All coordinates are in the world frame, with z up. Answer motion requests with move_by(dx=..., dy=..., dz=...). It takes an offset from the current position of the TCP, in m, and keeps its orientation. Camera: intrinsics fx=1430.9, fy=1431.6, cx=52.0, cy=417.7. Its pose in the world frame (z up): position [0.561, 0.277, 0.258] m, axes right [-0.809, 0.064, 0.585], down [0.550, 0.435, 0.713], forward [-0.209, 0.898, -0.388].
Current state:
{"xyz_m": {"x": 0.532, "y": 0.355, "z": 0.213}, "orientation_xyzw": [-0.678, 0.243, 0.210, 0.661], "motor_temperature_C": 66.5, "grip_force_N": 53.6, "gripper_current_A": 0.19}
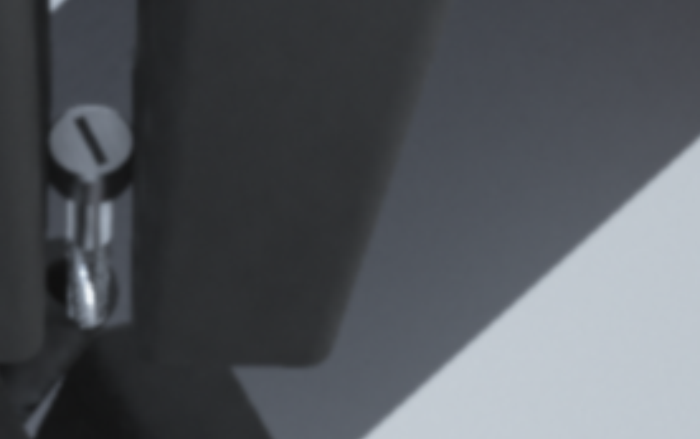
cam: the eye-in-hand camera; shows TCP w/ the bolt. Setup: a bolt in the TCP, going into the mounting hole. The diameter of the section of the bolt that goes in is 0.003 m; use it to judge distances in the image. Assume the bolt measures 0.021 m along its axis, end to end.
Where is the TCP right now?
{"x": 0.532, "y": 0.355, "z": 0.213}

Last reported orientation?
[-0.678, 0.243, 0.210, 0.661]
